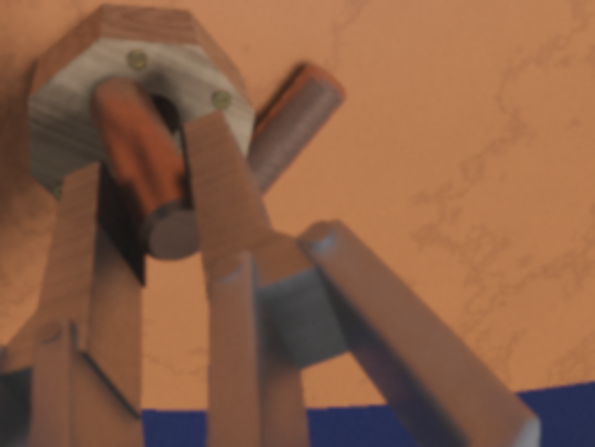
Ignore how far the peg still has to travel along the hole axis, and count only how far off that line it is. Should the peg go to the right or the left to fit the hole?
It should go to the right.

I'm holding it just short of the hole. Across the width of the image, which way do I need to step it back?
To the right.

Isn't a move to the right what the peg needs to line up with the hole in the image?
Yes

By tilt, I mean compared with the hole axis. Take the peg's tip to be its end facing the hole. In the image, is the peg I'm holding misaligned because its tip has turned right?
No

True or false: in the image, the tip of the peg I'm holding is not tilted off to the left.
False

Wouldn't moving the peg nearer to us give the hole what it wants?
No

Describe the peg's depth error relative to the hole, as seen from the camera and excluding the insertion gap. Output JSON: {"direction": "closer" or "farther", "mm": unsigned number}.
{"direction": "closer", "mm": 7.2}
